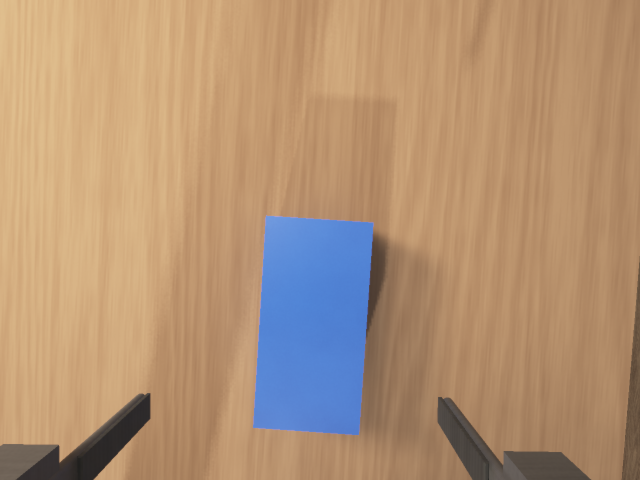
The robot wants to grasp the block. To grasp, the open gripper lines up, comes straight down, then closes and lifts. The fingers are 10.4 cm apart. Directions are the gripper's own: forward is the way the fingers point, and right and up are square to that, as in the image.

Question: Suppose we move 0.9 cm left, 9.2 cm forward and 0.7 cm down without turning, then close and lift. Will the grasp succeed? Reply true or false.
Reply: true

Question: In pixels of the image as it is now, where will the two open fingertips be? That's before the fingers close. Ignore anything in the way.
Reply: (215, 337) and (371, 338)
